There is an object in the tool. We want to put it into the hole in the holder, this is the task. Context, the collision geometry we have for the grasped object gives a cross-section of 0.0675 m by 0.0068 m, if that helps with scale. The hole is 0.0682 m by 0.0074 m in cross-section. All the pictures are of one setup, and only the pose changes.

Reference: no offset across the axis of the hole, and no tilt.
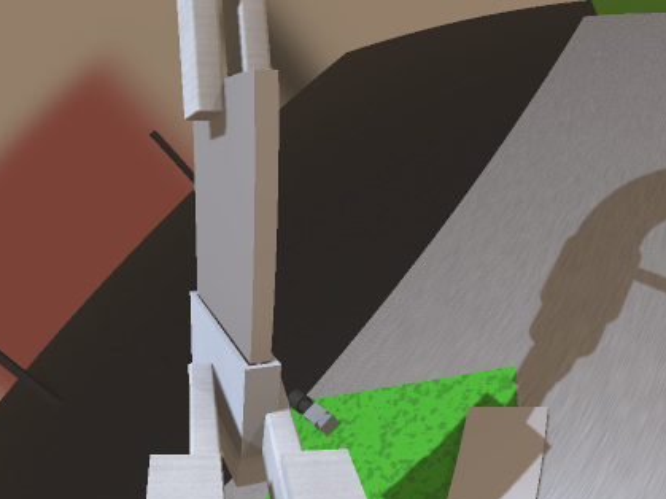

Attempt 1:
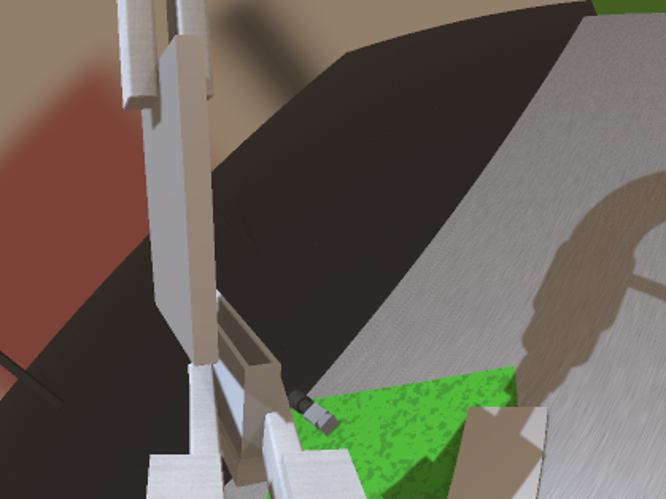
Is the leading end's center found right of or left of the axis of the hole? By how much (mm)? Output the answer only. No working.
16.7 mm left
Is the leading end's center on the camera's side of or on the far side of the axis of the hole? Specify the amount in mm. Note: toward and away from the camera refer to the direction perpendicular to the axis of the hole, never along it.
16.5 mm to the camera's side
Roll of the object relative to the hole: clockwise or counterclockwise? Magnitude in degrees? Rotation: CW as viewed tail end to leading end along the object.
0°
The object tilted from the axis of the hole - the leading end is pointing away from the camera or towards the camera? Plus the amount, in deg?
6° towards
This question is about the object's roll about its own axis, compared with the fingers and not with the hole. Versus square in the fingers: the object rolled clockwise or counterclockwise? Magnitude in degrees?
0°
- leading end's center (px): [180, 327]
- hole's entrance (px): [228, 321]

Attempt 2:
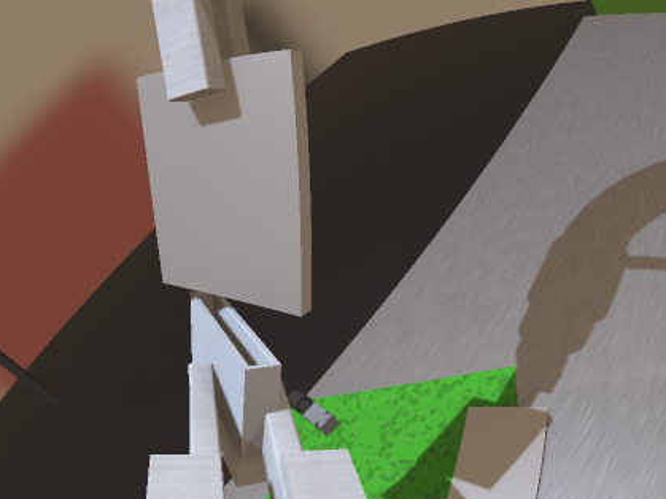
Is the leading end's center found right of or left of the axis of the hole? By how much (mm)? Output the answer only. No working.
0.6 mm right
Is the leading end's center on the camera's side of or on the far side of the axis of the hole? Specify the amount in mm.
8.3 mm to the far side
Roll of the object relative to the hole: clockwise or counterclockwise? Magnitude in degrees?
33° counterclockwise
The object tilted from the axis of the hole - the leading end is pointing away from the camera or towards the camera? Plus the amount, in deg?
1° away
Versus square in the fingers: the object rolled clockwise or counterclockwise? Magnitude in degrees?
0°
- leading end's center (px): [229, 294]
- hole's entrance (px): [228, 321]

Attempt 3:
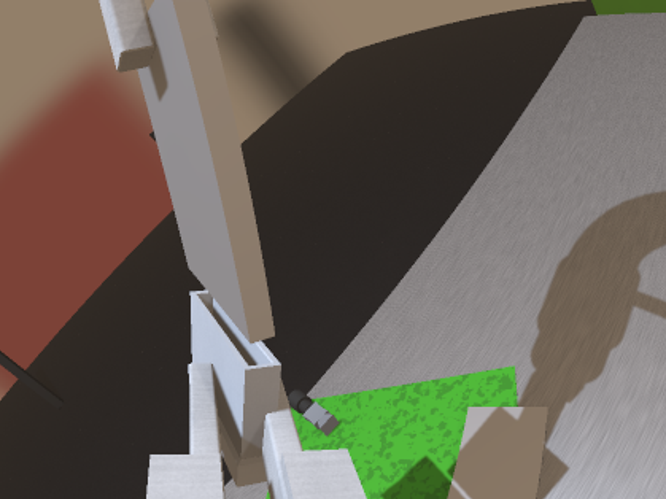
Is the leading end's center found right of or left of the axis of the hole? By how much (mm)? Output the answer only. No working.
1.6 mm left
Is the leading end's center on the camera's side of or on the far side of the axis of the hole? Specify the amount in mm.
23.0 mm to the camera's side
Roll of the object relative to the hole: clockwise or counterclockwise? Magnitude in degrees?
0°
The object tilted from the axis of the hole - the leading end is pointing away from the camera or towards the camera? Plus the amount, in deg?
4° away
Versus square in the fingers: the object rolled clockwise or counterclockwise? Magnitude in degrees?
0°
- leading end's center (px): [223, 295]
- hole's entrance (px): [228, 321]

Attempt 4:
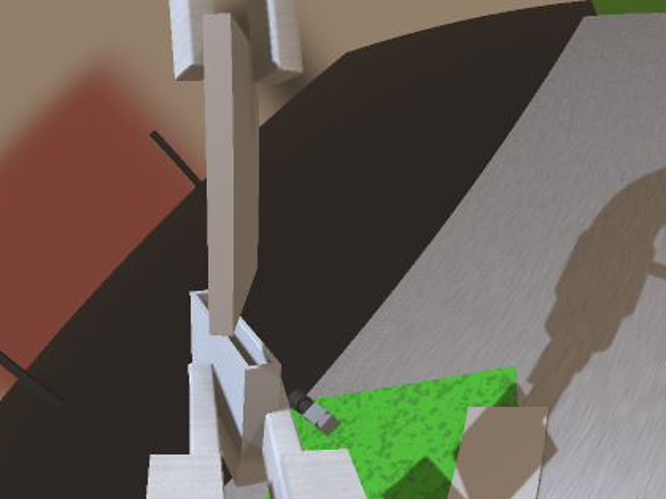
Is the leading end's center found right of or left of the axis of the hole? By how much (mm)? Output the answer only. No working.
3.3 mm right
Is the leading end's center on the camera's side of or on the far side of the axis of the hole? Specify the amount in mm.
7.8 mm to the camera's side
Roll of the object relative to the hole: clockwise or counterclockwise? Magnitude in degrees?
27° clockwise
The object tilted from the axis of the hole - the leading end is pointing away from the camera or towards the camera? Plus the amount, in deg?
0°
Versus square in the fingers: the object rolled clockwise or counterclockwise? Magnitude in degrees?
30° clockwise
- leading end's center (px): [237, 295]
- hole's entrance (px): [228, 321]

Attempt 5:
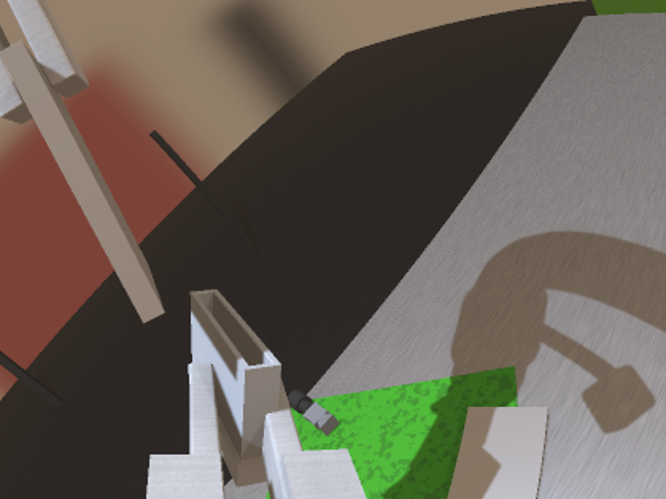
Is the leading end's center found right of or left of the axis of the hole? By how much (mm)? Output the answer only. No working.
29.1 mm left
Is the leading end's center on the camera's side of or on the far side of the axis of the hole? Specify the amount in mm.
4.2 mm to the camera's side
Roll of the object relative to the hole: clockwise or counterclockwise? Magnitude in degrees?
3° clockwise
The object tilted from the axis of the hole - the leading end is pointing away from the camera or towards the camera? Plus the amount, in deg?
1° towards
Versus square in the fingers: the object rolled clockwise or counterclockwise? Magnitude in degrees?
7° counterclockwise
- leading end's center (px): [146, 288]
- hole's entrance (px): [228, 321]

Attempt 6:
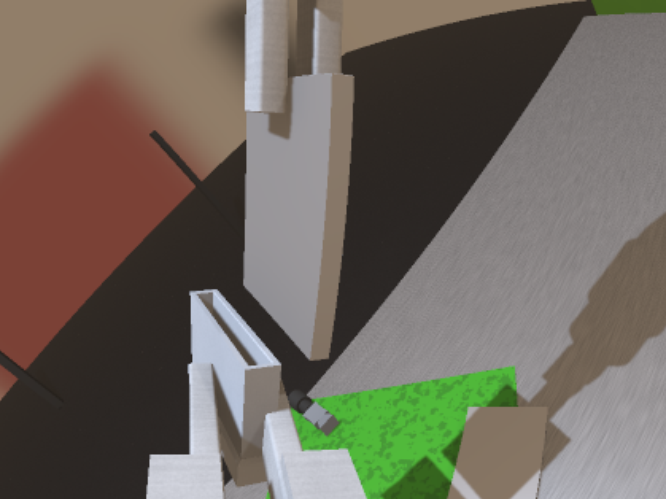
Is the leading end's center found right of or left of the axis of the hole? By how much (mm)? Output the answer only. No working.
19.3 mm right
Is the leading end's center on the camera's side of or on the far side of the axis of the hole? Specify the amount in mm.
4.0 mm to the far side
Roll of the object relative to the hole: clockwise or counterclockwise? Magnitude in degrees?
1° clockwise
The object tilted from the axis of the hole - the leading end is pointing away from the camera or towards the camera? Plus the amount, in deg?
2° away
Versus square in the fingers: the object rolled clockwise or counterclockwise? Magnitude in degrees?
5° counterclockwise
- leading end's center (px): [279, 316]
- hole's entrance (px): [228, 321]

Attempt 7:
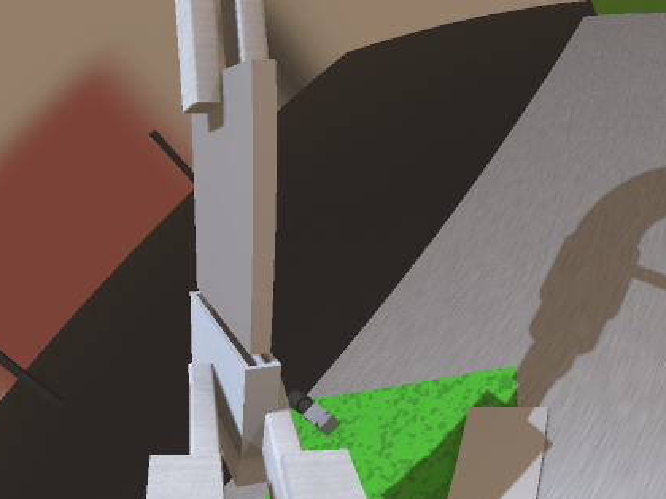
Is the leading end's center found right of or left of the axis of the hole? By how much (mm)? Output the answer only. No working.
0.2 mm left
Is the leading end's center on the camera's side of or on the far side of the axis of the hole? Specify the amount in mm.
0.0 mm
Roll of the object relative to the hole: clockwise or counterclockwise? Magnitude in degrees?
0°
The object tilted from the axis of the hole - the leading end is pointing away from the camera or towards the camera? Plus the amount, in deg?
0°
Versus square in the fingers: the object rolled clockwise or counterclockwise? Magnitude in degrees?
0°
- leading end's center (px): [227, 314]
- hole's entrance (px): [228, 321]
